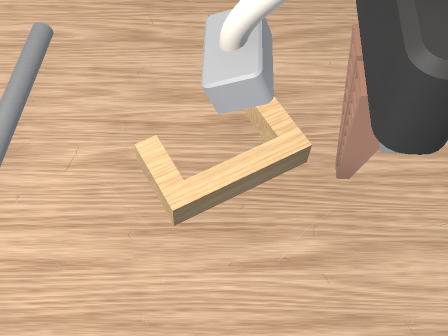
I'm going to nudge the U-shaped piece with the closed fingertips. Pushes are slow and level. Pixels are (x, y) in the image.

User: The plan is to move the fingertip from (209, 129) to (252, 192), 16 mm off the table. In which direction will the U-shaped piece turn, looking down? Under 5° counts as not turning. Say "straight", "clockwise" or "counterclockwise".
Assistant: straight
